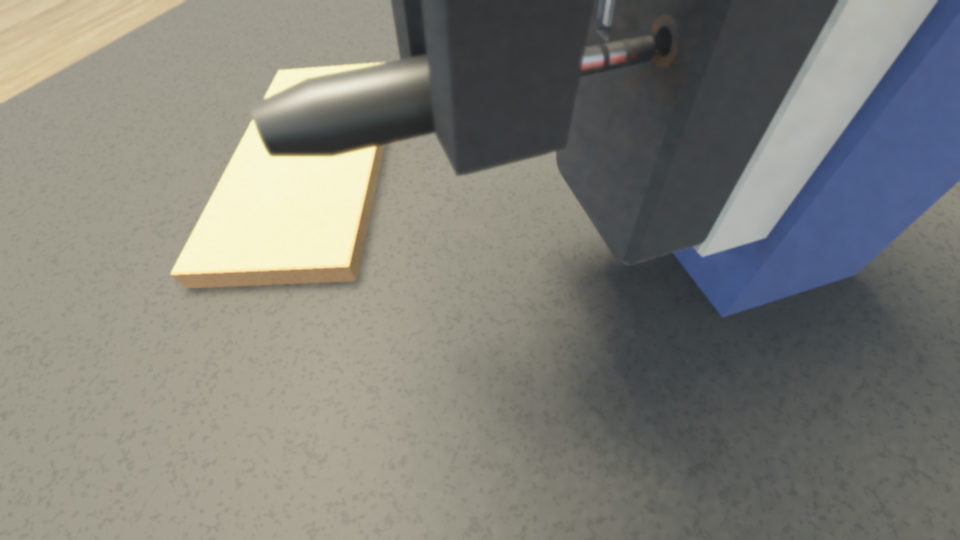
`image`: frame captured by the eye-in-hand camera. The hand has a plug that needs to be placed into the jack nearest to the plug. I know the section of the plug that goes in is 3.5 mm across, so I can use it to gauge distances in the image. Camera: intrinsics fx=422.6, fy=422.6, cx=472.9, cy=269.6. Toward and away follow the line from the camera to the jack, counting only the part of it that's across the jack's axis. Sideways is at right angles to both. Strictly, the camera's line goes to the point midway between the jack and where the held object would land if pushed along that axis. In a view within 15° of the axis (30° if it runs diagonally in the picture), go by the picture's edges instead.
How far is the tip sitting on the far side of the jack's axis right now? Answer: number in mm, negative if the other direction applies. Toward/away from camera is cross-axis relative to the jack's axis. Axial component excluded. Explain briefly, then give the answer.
Tip at (649, 48), jack at (663, 41)
Gap along the axis ≈ 0.3 mm
Pushed straight in, it lands at (651, 47)
Its miss has a component of 12.6 px farther from the camera
Scale that way ≈ 4.38 px/mm
Offset = 12.6 / 4.38 = 2.9 mm
Answer: +2.9
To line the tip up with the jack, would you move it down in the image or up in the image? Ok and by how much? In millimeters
up, 0.4 mm
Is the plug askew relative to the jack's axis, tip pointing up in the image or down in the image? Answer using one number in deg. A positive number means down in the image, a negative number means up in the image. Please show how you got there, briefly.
Tip at (649, 48)
50 mm back along its center line: (296, 123)
If it were straight, that would be at (303, 130)
The difference has a component of 7.8 px up in the image
At about 8.63 px/mm, that's 7.8 / 8.63 = 0.9 mm
Its tail end leans asin(0.9 / 50) = 1° that way, so its tip points down in the image
Answer: +1
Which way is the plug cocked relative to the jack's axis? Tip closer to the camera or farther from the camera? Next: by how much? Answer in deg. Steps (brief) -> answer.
Tip at (649, 48)
50 mm back along its center line: (296, 123)
If it were straight, that would be at (303, 130)
The difference has a component of 5.8 px closer to the camera
At about 1.4 px/mm, that's 5.8 / 1.4 = 4.1 mm
Its tail end leans asin(4.1 / 50) = 5° that way, so its tip points farther from the camera
Answer: farther, 5°
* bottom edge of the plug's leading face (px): (650, 57)
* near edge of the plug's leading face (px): (655, 46)
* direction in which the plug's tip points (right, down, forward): [0.94, -0.28, 0.19]
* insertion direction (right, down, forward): [0.96, -0.27, 0.11]
